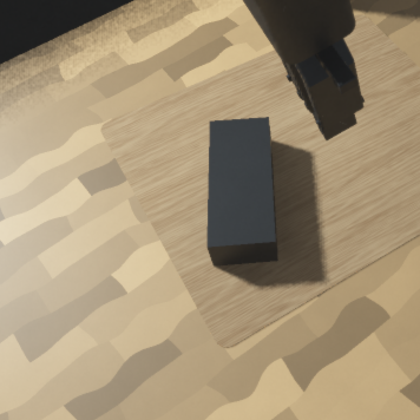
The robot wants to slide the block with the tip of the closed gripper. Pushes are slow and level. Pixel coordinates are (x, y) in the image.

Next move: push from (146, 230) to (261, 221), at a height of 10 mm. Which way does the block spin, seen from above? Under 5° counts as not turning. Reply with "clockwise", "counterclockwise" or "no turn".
counterclockwise
